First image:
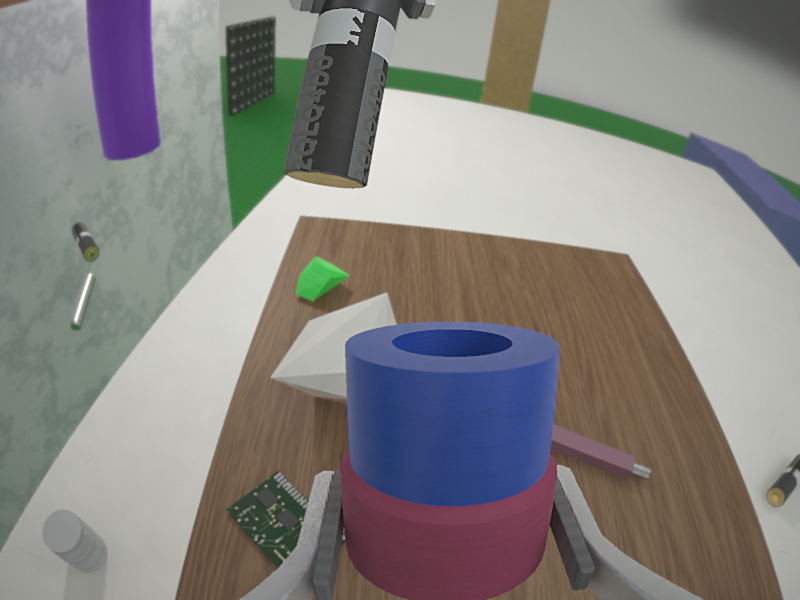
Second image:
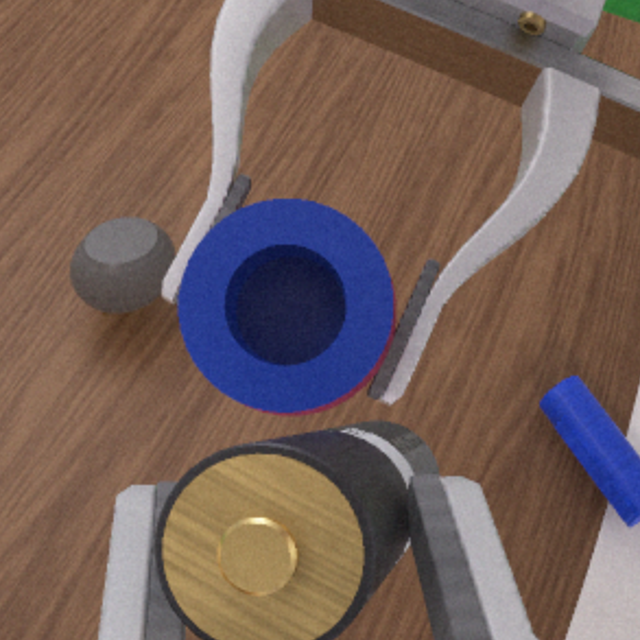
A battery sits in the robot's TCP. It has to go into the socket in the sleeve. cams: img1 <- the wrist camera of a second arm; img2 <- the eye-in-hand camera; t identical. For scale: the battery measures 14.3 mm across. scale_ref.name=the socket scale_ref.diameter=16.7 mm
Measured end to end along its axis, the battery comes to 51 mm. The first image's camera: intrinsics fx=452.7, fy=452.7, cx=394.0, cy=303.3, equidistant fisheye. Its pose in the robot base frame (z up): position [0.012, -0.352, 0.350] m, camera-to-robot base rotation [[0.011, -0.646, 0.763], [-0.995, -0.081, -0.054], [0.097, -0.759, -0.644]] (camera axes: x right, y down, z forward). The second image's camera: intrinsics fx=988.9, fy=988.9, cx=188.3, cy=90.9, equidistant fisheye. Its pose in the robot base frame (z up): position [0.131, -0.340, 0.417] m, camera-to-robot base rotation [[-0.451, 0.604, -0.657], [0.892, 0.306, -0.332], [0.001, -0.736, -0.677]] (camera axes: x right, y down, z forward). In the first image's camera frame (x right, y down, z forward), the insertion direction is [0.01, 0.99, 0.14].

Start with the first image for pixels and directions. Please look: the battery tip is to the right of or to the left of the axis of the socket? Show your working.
Tip at (325, 180), socket at (452, 341)
Gap along the axis ≈ 24.1 mm
Pushed straight in, it lands at (328, 322)
Its miss has a component of 123.2 px left
Scale that way ≈ 6.5 px/mm
Offset = 123.2 / 6.5 = 19.0 mm
So: Left

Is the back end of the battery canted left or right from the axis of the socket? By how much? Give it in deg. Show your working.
Tip at (325, 180)
30 mm back along its center line: (356, 24)
If it were straight, that would be at (327, 20)
The difference has a component of 29.3 px right
At about 5.57 px/mm, that's 29.3 / 5.57 = 5.3 mm
Its back end leans asin(5.3 / 30) = 10° that way, so its tip points left
So: Right, 10 deg

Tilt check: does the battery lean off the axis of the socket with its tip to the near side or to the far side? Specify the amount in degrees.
Near side, 2 deg

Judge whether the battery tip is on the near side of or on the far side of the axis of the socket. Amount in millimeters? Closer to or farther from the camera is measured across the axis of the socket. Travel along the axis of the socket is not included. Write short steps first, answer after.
Tip at (325, 180), socket at (452, 341)
Gap along the axis ≈ 24.1 mm
Pushed straight in, it lands at (328, 322)
Its miss has a component of 20.6 px to the far side
Scale that way ≈ 1.33 px/mm
Offset = 20.6 / 1.33 = 15.5 mm
So: Far side, 15.5 mm
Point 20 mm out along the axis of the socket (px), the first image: (452, 194)
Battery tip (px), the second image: (375, 483)
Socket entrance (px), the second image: (285, 304)
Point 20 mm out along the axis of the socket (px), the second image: (276, 294)
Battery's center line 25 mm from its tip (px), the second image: (334, 509)
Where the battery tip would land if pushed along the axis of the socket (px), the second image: (369, 462)

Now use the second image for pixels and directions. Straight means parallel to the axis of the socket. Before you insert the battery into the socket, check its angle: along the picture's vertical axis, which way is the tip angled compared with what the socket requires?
Down

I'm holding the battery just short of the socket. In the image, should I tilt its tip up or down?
Up

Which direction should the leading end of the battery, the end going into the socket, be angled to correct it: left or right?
left

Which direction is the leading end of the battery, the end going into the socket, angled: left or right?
right

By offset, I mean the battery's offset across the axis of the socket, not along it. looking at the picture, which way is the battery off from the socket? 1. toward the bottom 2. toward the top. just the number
1
